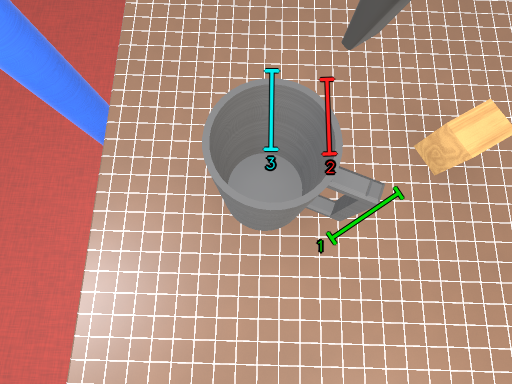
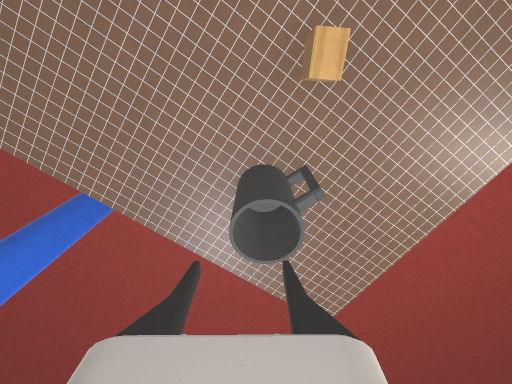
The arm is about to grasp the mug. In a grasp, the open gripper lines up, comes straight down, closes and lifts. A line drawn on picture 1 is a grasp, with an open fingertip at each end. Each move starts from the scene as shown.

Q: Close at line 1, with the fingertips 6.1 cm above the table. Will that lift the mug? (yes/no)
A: no

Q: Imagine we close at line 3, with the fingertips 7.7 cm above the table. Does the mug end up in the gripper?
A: Yes
